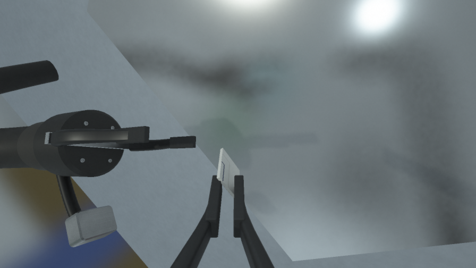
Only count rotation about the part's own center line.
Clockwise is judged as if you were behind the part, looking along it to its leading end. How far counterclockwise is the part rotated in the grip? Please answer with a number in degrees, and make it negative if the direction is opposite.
31
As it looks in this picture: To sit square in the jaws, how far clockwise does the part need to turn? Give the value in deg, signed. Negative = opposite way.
31
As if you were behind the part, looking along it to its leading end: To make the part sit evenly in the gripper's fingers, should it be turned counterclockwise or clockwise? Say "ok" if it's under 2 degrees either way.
clockwise
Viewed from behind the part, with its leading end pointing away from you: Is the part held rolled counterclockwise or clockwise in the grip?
counterclockwise
